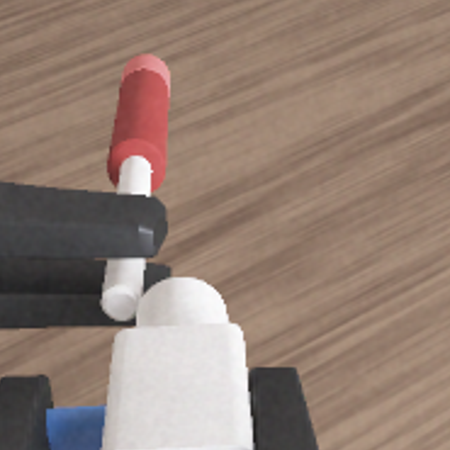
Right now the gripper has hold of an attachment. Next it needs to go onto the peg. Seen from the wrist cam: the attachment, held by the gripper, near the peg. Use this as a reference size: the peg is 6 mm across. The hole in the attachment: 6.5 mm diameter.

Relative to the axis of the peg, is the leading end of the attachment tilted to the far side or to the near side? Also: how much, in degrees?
0 degrees
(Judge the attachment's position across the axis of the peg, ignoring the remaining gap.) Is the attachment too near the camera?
No
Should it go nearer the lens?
Yes
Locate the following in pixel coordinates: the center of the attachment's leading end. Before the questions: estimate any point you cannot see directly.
(181, 316)
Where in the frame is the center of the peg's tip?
(121, 305)
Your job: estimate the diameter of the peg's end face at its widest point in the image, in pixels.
30 px
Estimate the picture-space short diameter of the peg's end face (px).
26 px
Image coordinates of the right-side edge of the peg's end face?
(136, 306)
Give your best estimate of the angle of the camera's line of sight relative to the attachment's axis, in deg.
31 degrees
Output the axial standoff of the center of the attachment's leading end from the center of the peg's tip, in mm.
0 mm
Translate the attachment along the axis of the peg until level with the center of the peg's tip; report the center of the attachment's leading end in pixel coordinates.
(181, 315)
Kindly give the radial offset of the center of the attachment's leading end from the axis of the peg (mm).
9 mm
